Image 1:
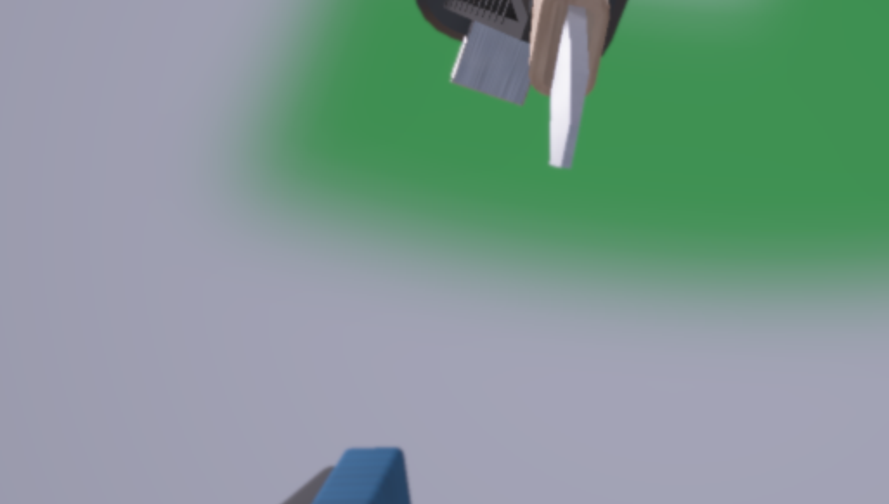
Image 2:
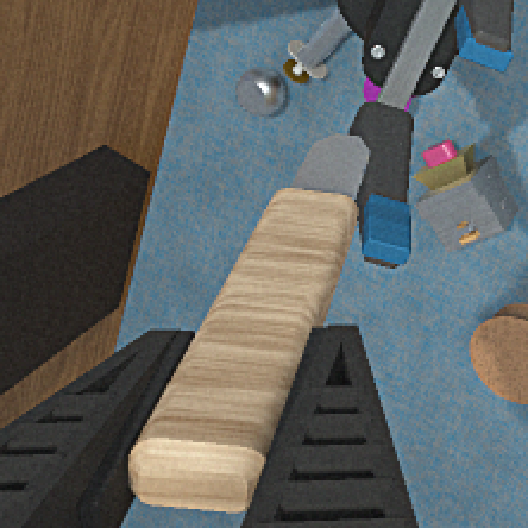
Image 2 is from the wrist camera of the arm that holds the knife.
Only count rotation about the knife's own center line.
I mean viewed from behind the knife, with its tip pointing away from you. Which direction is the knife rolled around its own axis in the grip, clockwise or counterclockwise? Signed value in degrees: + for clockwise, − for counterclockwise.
9
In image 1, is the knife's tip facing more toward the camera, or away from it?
Toward
